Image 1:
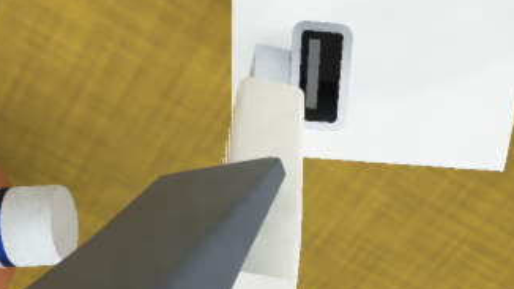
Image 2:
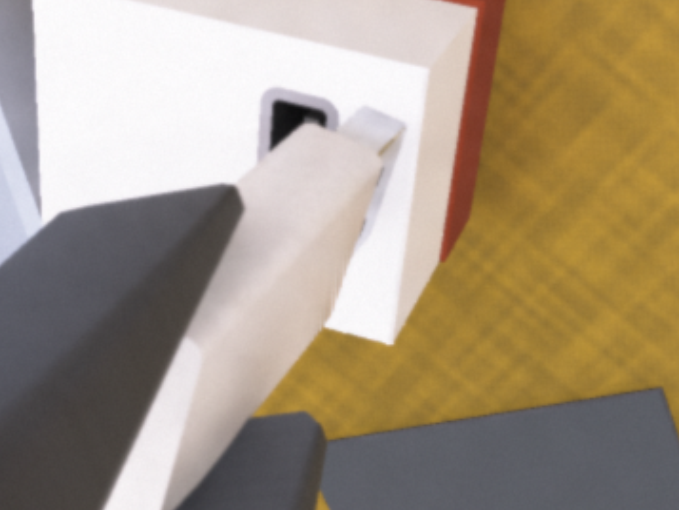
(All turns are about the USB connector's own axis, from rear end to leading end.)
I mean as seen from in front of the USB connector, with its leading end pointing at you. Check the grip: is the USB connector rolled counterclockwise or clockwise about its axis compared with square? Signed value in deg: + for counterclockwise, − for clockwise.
30
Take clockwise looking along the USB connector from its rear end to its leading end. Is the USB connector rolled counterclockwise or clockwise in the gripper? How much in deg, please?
30 degrees clockwise
